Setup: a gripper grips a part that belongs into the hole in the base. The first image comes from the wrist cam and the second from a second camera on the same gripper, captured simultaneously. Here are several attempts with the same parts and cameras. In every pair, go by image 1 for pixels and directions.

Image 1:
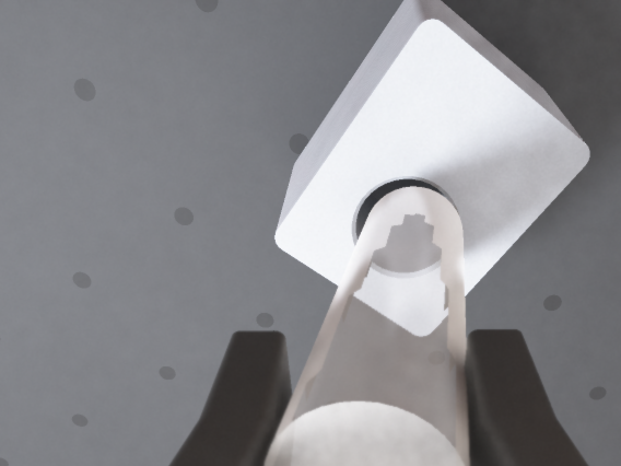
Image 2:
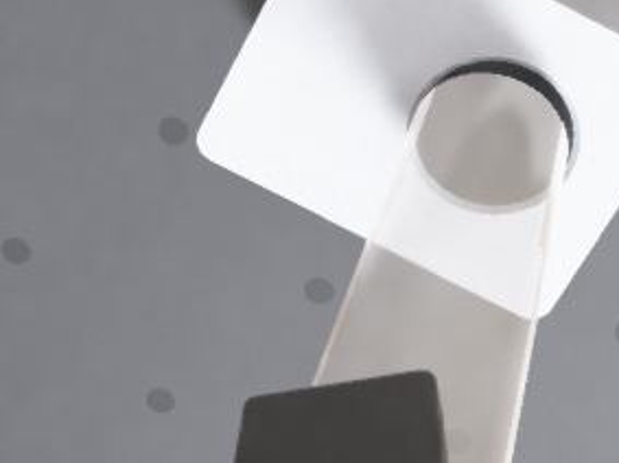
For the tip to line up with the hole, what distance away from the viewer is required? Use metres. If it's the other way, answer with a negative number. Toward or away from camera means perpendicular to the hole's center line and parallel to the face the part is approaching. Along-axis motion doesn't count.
0.0001
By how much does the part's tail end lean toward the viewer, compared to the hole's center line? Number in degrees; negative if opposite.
8.6
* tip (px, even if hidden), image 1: (413, 235)
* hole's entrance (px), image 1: (405, 229)
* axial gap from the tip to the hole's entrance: 0.0049 m

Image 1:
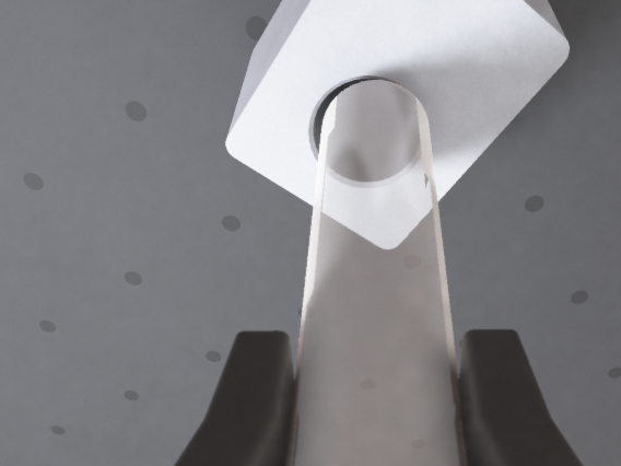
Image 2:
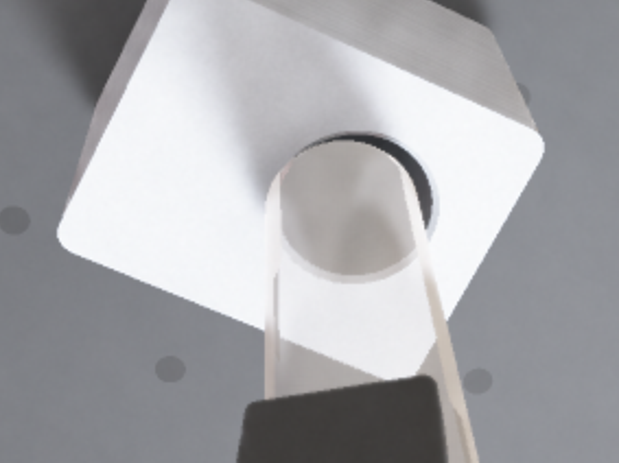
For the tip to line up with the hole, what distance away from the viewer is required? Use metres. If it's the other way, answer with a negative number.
0.0024
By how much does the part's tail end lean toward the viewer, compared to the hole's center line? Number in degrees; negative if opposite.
0.0
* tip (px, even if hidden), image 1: (375, 132)
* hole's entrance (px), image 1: (367, 135)
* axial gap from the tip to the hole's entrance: 0.0032 m

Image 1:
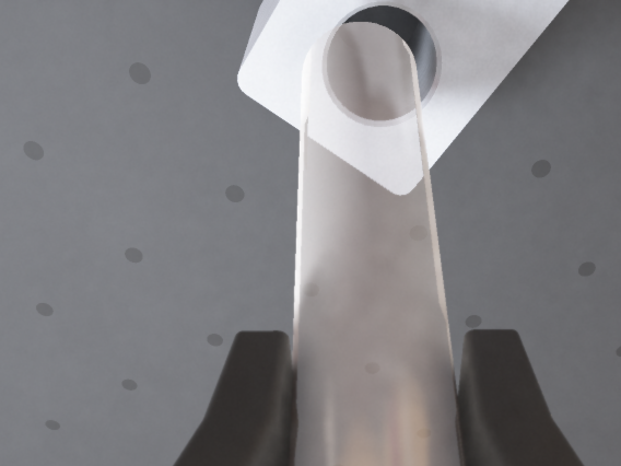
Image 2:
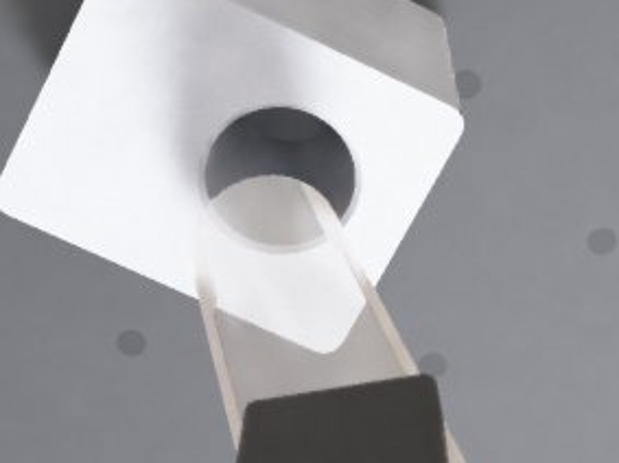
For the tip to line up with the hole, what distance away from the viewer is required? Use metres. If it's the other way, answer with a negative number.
0.0034
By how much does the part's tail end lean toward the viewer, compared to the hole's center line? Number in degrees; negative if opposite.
-12.7
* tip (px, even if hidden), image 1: (359, 76)
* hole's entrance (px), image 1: (381, 67)
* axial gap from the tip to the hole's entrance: 0.0144 m

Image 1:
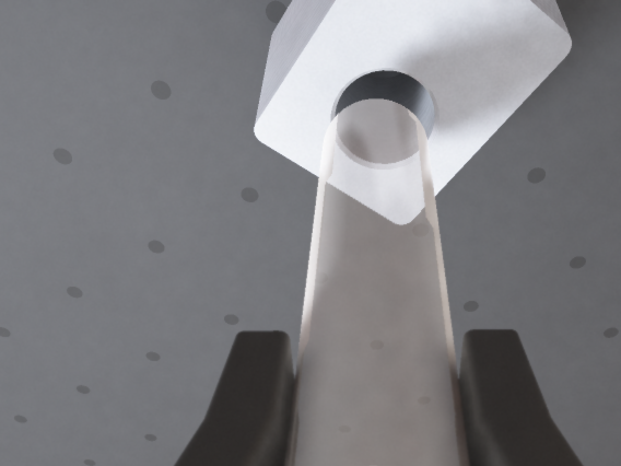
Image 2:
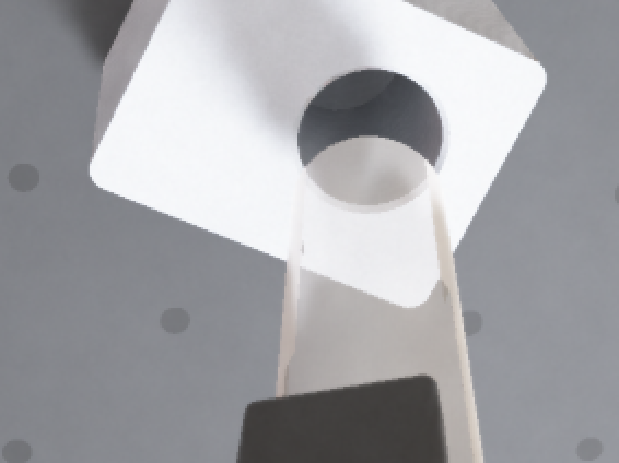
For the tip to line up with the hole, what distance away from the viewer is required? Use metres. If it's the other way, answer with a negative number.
0.0042
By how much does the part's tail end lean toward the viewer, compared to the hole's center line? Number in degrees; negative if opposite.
7.0
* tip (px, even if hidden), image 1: (375, 150)
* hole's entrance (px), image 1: (384, 121)
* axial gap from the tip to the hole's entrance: 0.0213 m
